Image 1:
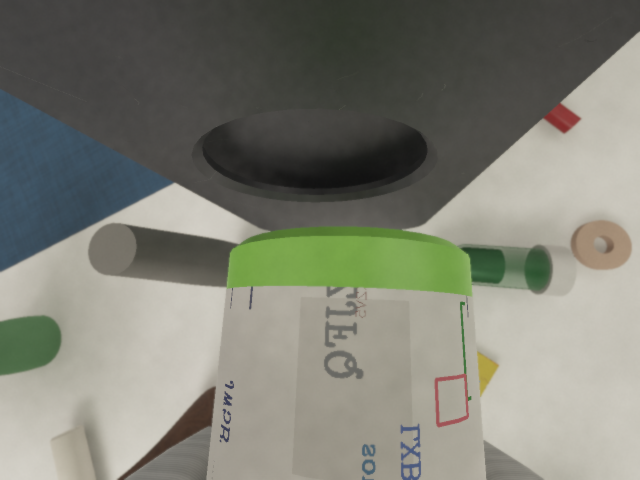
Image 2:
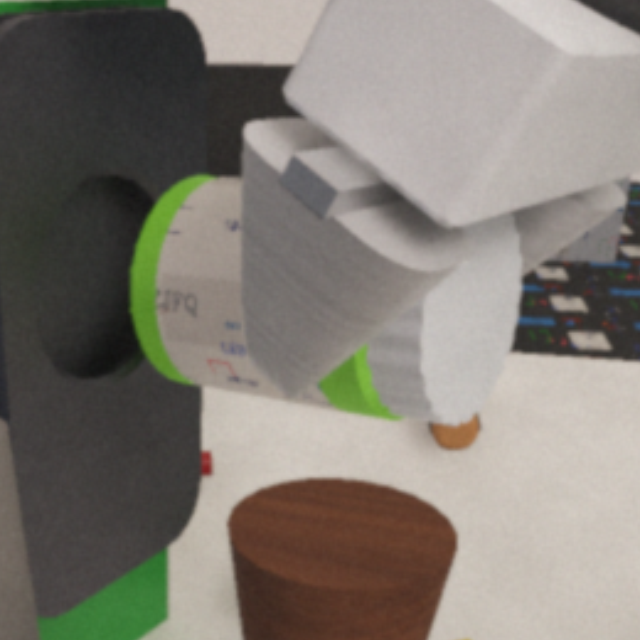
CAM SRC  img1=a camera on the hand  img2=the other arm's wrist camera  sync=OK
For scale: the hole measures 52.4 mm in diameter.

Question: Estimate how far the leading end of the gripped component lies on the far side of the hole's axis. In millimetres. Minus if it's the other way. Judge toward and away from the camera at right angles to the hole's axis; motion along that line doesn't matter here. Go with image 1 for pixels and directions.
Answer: -2.7
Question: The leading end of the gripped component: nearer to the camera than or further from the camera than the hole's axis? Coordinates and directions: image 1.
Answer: nearer
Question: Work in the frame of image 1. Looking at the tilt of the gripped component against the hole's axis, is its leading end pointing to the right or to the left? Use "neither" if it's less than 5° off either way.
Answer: neither
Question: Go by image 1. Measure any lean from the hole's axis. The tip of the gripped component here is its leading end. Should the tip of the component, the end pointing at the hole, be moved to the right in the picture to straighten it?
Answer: No
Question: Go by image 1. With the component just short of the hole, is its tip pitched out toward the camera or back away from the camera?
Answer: Back away from the camera
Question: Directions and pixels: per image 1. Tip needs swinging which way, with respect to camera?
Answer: Toward the camera.
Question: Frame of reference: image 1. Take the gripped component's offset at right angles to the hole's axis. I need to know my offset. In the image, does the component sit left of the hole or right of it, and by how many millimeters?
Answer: Right of it, 7.1 mm
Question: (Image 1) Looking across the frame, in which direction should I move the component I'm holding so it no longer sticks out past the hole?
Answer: To the left.
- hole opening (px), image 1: (315, 172)
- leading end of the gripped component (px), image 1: (346, 253)
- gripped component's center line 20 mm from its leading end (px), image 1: (344, 346)
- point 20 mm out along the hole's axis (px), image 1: (315, 253)
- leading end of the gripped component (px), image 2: (192, 281)
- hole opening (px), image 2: (111, 281)
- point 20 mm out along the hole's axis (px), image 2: (173, 295)
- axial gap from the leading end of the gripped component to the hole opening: 20.3 mm
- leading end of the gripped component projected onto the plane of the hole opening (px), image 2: (129, 267)
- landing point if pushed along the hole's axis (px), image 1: (345, 168)
